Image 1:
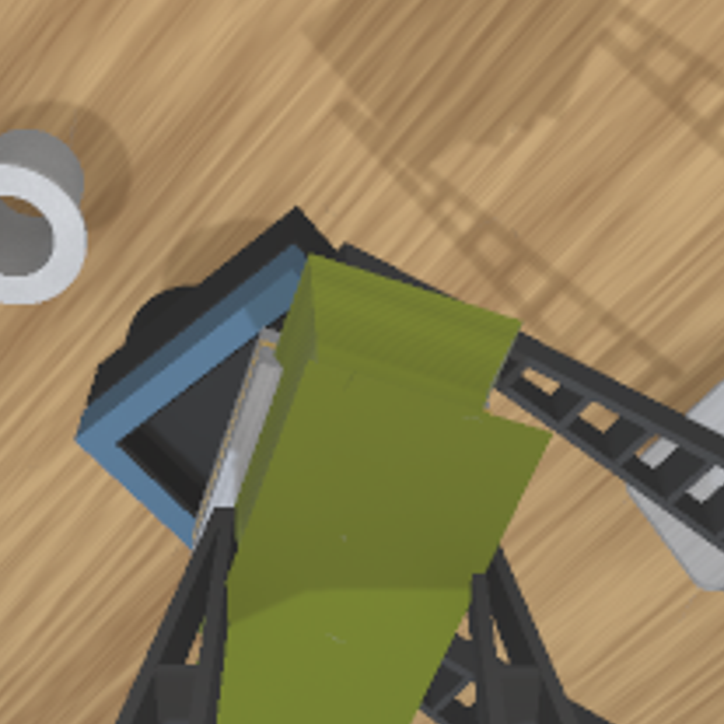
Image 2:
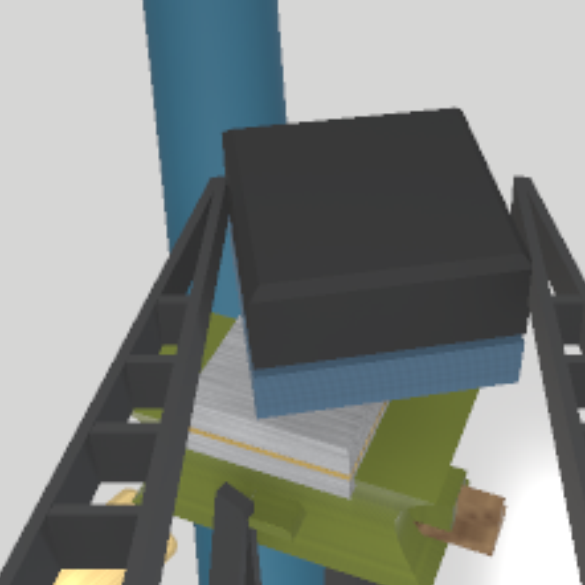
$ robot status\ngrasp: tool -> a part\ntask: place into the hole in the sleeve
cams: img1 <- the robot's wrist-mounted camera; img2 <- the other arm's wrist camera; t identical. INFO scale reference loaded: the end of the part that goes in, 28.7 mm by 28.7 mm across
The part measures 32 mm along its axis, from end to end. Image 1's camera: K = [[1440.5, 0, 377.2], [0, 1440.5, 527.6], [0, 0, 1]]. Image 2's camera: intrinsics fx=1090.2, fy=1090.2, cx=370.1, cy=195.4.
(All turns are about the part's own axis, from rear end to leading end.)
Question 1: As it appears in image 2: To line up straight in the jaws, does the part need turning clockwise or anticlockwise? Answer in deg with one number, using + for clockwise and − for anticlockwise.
+19
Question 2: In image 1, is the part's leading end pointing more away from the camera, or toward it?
away
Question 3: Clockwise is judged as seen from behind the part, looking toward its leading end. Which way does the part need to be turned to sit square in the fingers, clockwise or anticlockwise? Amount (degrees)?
anticlockwise, 19°
